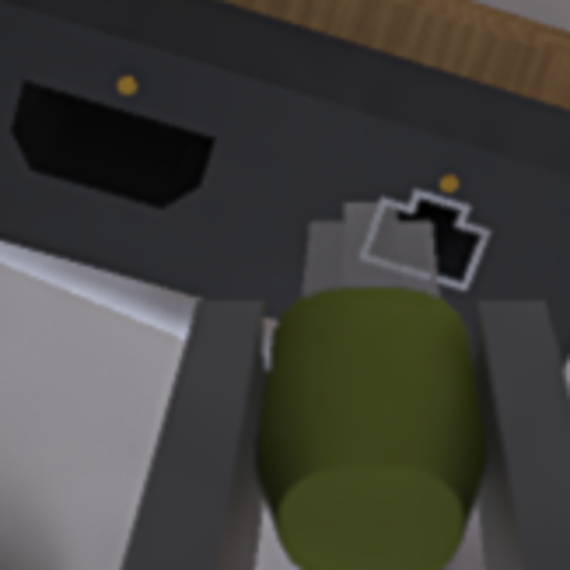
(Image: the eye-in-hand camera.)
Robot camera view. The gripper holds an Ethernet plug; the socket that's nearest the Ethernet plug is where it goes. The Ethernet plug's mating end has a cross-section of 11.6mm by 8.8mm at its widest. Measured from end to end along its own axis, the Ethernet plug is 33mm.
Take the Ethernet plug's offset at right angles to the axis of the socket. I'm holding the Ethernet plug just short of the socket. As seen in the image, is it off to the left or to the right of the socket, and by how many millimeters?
To the left, 5.8 mm
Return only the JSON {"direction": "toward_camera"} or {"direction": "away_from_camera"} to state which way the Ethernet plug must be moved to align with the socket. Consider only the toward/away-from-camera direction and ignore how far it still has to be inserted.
{"direction": "away_from_camera"}
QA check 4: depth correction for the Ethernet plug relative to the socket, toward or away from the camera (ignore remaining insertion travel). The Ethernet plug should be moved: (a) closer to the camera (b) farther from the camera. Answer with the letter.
b
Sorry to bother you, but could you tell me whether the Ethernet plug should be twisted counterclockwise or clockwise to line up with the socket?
Clockwise
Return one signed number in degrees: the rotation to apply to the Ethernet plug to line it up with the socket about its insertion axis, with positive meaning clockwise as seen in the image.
18
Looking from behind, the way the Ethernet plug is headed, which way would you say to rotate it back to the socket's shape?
Clockwise.
